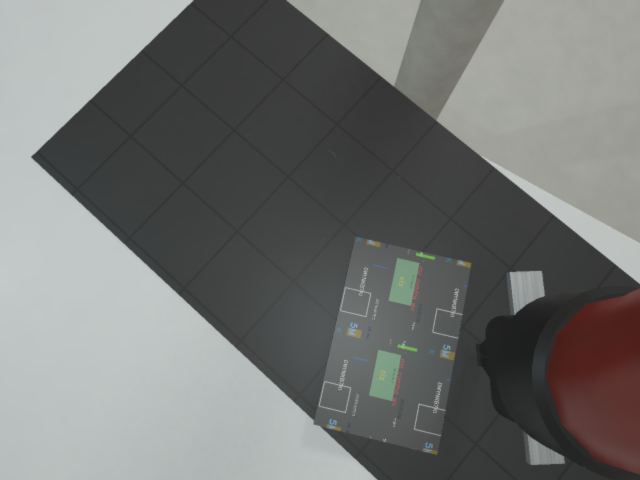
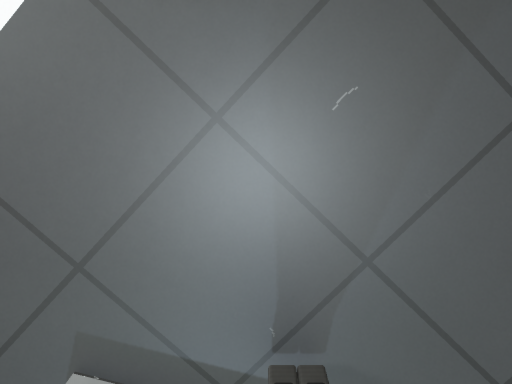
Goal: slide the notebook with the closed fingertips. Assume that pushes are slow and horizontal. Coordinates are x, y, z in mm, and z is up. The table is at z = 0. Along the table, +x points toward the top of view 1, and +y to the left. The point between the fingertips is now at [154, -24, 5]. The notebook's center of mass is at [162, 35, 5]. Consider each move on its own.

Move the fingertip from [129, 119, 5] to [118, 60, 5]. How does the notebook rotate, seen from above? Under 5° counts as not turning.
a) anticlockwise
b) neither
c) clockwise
a

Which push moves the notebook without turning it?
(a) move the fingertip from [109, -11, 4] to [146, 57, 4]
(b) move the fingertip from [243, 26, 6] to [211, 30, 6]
(b)

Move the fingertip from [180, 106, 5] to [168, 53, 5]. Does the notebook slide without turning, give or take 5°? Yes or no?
Yes

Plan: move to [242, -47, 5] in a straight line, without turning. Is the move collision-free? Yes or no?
Yes

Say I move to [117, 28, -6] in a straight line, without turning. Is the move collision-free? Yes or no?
No

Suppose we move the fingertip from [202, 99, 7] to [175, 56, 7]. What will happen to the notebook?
It slides along with almost no turn.

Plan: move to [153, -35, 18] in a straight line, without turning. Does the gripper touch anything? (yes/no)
no

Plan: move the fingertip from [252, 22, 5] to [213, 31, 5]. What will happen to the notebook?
It slides along with almost no turn.

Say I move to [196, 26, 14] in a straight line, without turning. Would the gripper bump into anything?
Yes.
